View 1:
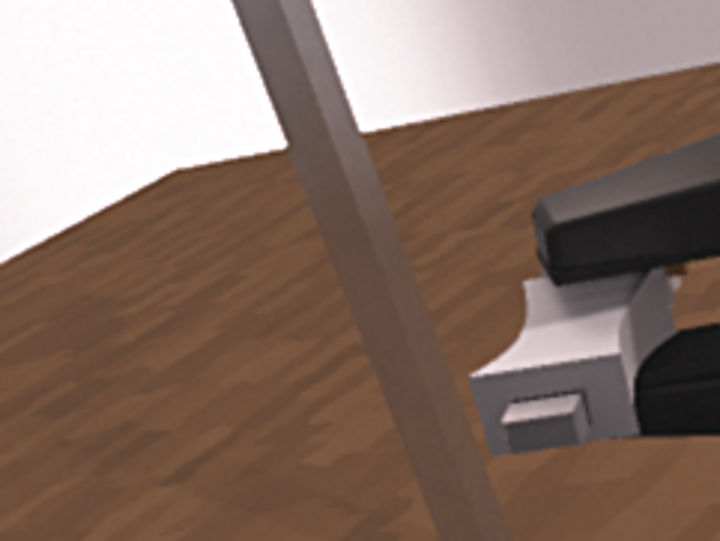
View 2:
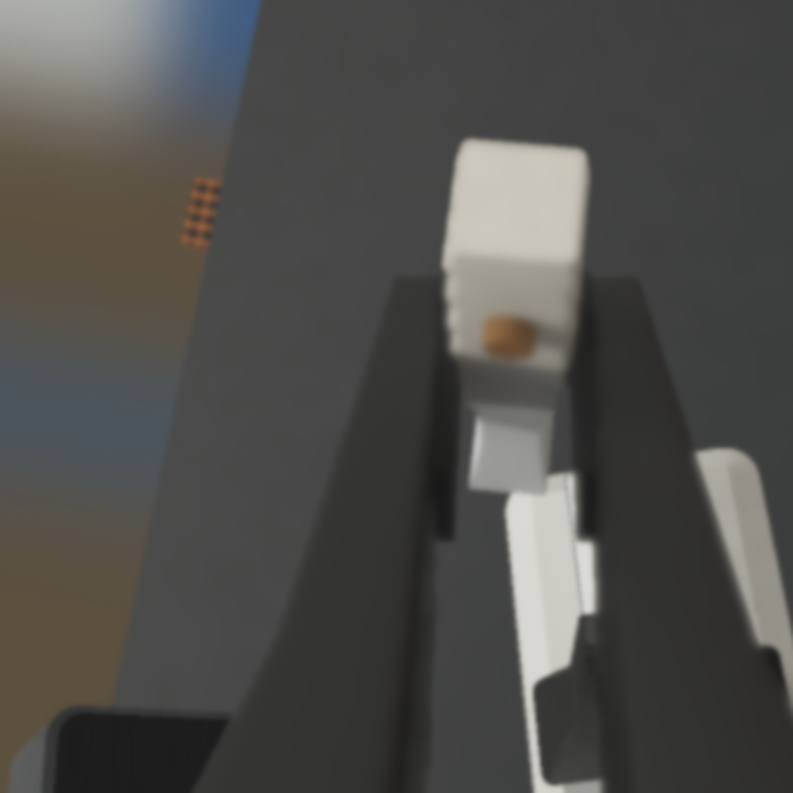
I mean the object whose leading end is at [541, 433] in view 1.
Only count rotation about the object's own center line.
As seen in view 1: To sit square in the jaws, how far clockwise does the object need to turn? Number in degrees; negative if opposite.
6
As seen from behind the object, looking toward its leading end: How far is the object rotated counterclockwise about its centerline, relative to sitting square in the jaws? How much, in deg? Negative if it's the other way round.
-6
